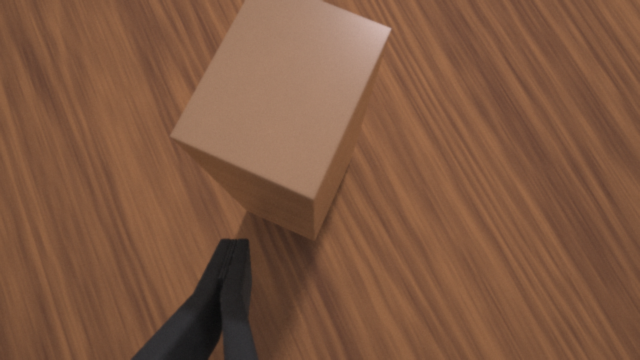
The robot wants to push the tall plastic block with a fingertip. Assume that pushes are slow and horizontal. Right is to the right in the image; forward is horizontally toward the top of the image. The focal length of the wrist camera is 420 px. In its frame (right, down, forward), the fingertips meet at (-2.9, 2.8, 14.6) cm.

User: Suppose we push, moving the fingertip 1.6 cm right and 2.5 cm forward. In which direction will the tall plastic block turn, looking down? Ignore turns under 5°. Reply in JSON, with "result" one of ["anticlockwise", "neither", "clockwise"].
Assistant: {"result": "neither"}
